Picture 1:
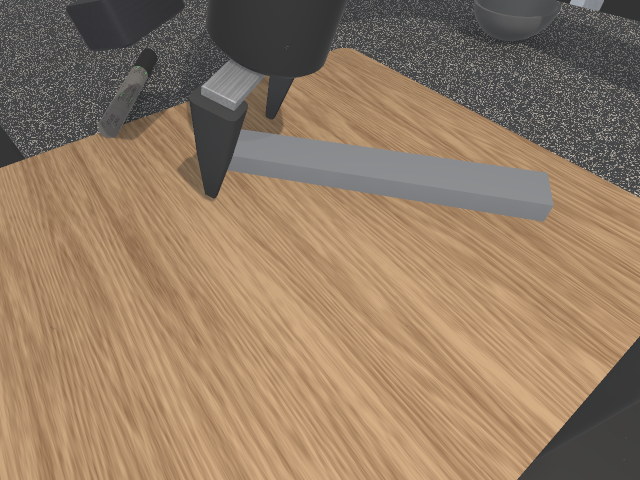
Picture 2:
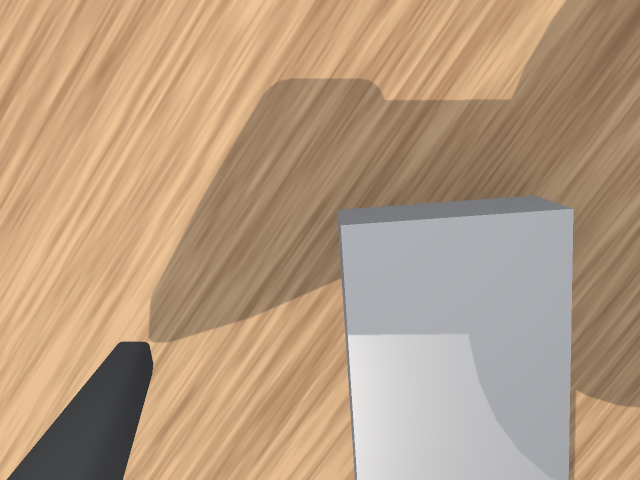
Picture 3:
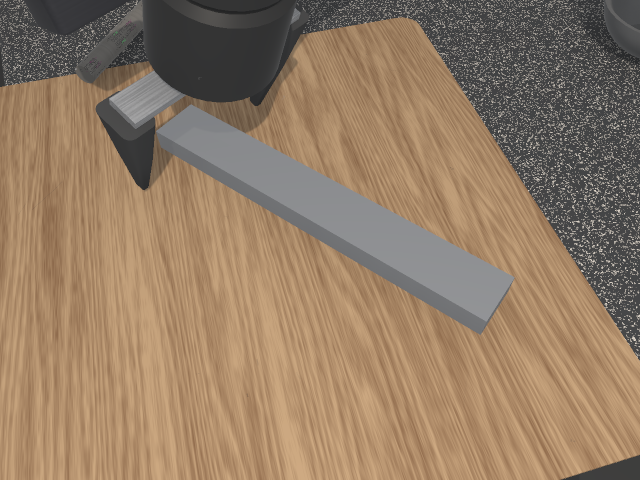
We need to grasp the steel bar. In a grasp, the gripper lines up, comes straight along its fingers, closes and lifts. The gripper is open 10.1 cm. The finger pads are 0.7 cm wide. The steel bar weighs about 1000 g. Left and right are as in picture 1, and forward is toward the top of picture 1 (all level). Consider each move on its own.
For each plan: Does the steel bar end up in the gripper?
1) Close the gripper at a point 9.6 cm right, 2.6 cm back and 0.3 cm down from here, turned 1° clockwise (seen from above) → Yes
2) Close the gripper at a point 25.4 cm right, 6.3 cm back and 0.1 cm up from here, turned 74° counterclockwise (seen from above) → No
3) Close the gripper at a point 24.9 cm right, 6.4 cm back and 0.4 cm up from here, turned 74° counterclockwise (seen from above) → No
